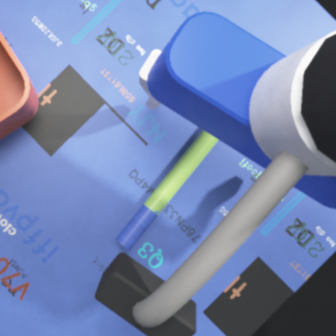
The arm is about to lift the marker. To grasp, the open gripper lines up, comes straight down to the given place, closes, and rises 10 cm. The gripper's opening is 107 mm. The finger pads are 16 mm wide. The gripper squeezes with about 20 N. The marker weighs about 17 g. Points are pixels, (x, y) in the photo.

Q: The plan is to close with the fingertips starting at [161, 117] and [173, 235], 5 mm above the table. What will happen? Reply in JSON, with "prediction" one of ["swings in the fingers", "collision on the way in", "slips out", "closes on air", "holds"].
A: {"prediction": "holds"}
